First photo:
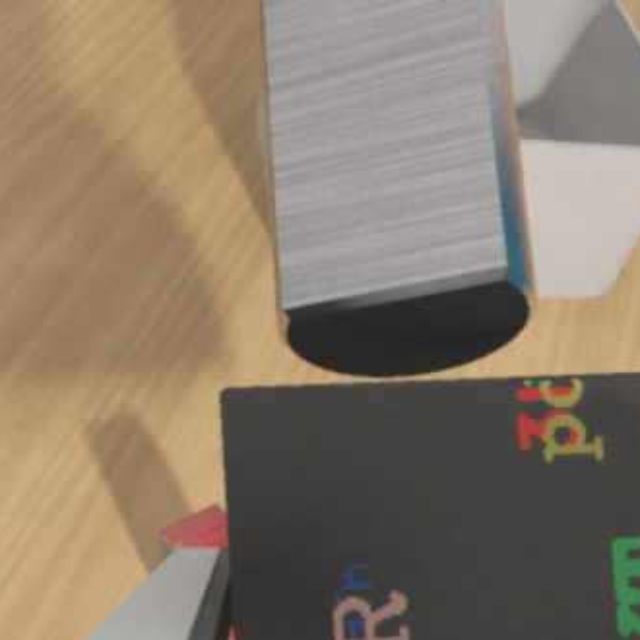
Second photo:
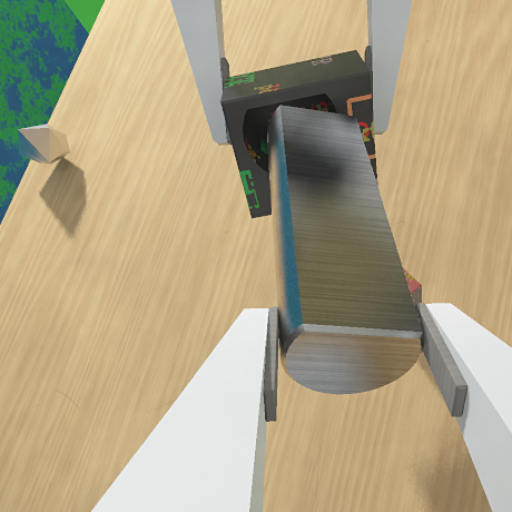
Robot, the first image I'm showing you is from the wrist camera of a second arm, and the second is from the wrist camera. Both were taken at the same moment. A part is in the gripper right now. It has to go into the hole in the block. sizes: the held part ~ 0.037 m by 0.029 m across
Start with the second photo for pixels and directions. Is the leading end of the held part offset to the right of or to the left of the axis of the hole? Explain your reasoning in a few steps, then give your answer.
Tip at (312, 134), hole at (291, 132)
Gap along the axis ≈ 10.9 mm
Pushed straight in, it lands at (310, 125)
Its miss has a component of 20.1 px right
Scale that way ≈ 2.36 px/mm
Offset = 20.1 / 2.36 = 8.5 mm
So: Right
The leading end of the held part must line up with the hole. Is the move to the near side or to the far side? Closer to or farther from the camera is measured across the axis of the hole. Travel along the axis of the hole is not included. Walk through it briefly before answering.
The second photo: tip at (312, 134), hole at (291, 132)
The first photo: tip at (407, 330), hole at (468, 405)
Let g be the gap along the axis, d the offset away from the second photo's camera, and s the offset to the right in the second photo
s ≈ 8.5 mm
In the second photo it looks 2.0 mm out along the axis: 0.33 g + 0.94 d - 0.05 s = 2.0
In the first photo it looks 11.3 mm out along the axis: 0.98 g - 0.19 d + 0.05 s = 11.3
Solving: g = 10.9 mm, d = -1.2 mm
So: Far side
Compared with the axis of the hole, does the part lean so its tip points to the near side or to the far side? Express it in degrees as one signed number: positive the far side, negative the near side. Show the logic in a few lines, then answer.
If it were straight, the part would be seen about 20° from end-on
It's seen about 29° from end-on
Its back end leans 29 - 20 = 9° to the far side, so its tip points to the near side
So: -9
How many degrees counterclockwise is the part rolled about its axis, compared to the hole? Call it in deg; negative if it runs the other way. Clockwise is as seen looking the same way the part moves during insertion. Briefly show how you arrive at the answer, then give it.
Across its tip, its midline runs from (270, 128) to (353, 140)
Matched to the hole, that would run from (271, 142) to (354, 126)
So it's rolled about 20° clockwise
So: -20
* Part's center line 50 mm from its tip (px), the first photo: (380, 25)
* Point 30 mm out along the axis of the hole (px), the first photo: (454, 200)
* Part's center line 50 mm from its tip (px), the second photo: (326, 209)
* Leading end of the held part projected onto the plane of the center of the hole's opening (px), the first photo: (412, 405)
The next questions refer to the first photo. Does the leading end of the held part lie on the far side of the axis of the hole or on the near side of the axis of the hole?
Near side
